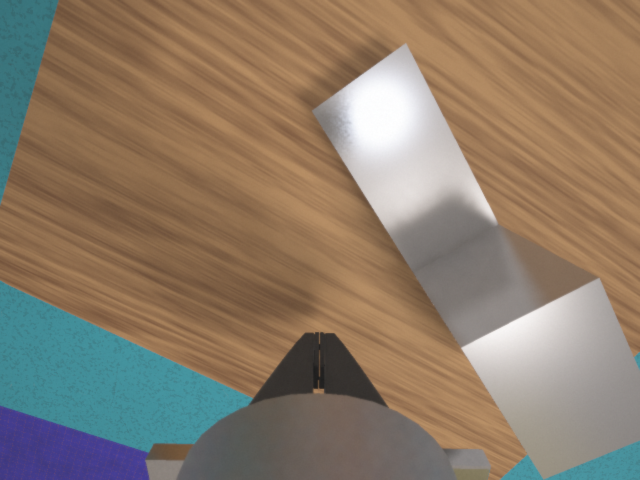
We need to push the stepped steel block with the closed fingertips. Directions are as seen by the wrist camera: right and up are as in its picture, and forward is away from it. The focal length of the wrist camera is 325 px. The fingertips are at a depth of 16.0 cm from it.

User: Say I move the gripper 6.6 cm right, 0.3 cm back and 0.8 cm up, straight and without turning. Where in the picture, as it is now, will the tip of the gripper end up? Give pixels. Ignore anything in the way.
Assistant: (456, 327)

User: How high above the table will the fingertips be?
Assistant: 2.1 cm

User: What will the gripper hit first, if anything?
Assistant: The stepped steel block

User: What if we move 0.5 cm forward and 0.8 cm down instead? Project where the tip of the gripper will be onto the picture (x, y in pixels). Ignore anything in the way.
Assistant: (319, 354)

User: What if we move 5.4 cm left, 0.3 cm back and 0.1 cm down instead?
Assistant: (207, 346)
